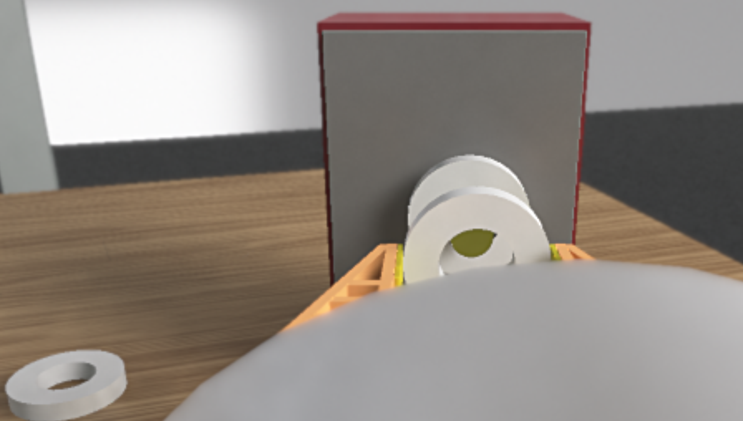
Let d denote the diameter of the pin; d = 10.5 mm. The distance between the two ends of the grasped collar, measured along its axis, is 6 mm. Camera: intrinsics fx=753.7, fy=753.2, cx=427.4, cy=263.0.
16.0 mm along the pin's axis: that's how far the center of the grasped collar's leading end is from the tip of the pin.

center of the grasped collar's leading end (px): (475, 255)
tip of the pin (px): (471, 237)
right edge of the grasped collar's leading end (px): (546, 244)
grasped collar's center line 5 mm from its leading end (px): (476, 263)
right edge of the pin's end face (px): (493, 234)
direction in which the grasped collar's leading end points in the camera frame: [0.00, -0.37, 0.93]
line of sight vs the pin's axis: 19°
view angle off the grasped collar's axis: 21°
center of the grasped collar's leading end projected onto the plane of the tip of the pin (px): (472, 231)
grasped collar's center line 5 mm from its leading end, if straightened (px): (476, 263)
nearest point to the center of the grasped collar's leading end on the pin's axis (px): (475, 261)

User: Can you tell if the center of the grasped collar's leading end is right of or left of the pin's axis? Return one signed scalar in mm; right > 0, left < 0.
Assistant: 0

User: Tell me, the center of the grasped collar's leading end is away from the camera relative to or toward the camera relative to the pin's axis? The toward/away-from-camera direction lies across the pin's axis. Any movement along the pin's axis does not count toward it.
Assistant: toward
